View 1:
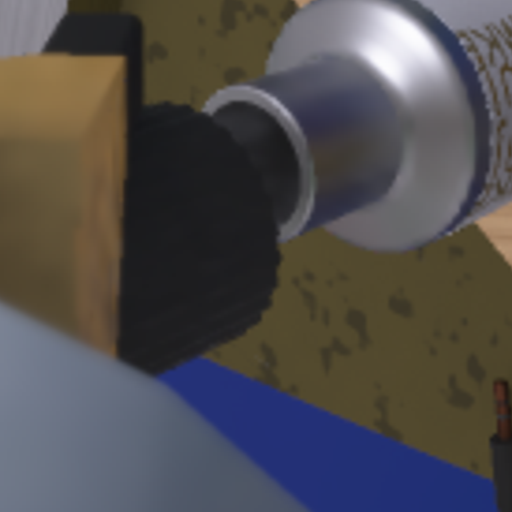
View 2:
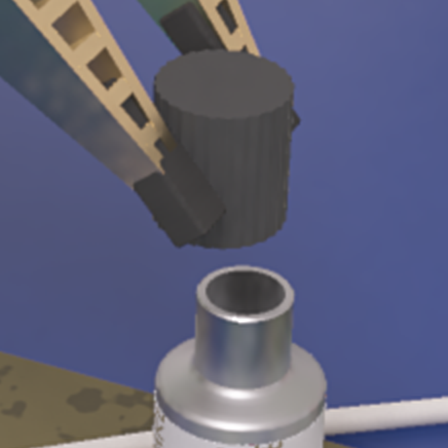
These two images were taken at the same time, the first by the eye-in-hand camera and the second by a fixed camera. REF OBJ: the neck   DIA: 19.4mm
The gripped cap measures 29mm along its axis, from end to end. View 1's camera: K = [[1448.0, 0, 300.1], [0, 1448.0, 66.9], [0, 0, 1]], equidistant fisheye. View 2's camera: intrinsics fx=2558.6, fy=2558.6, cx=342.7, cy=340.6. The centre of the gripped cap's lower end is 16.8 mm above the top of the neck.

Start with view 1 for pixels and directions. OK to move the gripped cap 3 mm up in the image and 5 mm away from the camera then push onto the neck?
Yes. It's already straight, so go ahead.
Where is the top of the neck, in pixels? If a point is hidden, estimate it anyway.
(249, 166)
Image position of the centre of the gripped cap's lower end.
(187, 222)
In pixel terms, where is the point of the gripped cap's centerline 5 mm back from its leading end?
(153, 236)
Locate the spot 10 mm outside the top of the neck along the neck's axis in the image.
(189, 189)
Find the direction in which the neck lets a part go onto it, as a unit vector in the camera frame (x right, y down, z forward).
[0.65, -0.20, 0.73]
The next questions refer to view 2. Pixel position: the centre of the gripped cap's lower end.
(218, 212)
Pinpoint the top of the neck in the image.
(245, 292)
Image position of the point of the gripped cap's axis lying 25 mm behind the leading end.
(223, 100)
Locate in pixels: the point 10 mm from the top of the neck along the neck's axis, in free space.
(247, 249)
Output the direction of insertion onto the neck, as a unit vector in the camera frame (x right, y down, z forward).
[-0.06, 0.82, 0.57]
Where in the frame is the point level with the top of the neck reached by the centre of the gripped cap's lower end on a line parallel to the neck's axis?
(216, 283)
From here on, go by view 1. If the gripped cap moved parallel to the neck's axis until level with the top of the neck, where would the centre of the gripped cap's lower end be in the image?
(291, 181)
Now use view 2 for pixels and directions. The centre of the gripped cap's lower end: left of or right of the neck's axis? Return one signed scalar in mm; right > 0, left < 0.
-6
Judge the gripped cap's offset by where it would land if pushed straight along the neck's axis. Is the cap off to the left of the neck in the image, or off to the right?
It's off to the left.
